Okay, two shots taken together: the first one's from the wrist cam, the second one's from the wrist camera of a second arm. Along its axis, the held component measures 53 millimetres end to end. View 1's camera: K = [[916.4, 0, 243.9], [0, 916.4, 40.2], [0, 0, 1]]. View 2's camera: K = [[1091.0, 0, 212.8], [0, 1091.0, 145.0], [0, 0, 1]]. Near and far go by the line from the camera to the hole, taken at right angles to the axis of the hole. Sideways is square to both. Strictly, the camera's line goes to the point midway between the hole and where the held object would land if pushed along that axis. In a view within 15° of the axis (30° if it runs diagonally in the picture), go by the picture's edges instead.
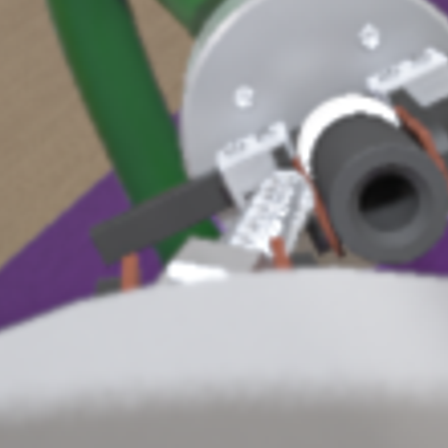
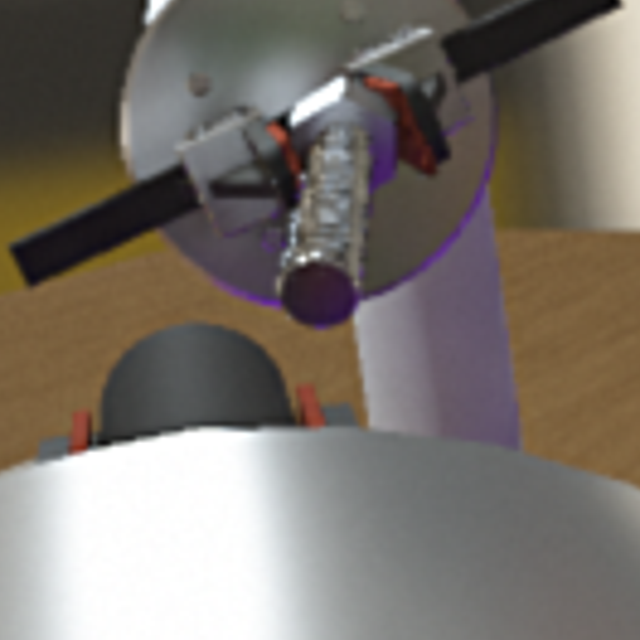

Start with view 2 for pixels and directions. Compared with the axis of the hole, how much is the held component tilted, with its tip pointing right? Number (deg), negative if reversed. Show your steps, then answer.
Tip at (318, 294)
50 mm back along its center line: (345, 136)
If it were straight, that would be at (266, 169)
The difference has a component of 83.1 px right
At about 6.29 px/mm, that's 83.1 / 6.29 = 13.2 mm
Its rear end leans asin(13.2 / 50) = 15° that way, so its tip points left
Final answer: -15
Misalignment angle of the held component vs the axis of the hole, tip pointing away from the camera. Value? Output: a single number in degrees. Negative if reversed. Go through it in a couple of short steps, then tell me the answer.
Tip at (318, 294)
50 mm back along its center line: (345, 136)
If it were straight, that would be at (266, 169)
The difference has a component of 17.5 px towards the camera
At about 6.0 px/mm, that's 17.5 / 6.0 = 2.9 mm
Its rear end leans asin(2.9 / 50) = 3° that way, so its tip points away from the camera
Final answer: 3
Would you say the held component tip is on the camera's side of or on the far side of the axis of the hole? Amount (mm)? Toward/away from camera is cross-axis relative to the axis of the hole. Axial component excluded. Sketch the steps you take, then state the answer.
View 2: tip at (318, 294), hole at (194, 408)
View 1: tip at (286, 197), hole at (391, 205)
Let g be the gap along the axis, d the offset away from view 2's camera, and s the offset to the right in view 2
s ≈ 17.0 mm
In view 2 it looks 11.1 mm out along the axis: 0.49 g - 0.86 d + 0.12 s = 11.1
In view 1 it looks -11.0 mm out along the axis: 0.35 g + 0.89 d - 0.28 s = -11.0
Solving: g = 3.7 mm, d = -8.5 mm
Final answer: Camera's side, 8.5 mm
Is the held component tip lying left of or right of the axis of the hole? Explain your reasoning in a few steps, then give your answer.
Tip at (318, 294), hole at (194, 408)
Gap along the axis ≈ 3.7 mm
Pushed straight in, it lands at (323, 307)
Its miss has a component of 149.2 px right
Scale that way ≈ 8.79 px/mm
Offset = 149.2 / 8.79 = 17.0 mm
Final answer: Right
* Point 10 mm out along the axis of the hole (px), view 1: (403, 223)
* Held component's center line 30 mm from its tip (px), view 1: (247, 263)
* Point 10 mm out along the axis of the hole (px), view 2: (190, 367)
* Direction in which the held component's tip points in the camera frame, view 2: [-0.17, 0.37, -0.91]
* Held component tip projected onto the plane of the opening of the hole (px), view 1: (284, 191)
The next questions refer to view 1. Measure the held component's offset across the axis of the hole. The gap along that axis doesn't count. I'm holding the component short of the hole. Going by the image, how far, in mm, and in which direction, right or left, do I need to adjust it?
15.3 mm, right
